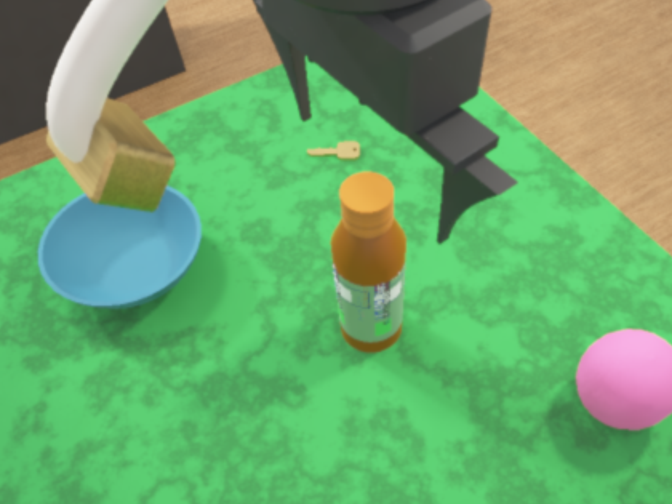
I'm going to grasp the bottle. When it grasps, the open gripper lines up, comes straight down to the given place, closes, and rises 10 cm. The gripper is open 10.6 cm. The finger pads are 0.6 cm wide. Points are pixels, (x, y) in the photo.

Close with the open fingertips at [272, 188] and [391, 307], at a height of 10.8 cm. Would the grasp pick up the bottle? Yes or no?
No
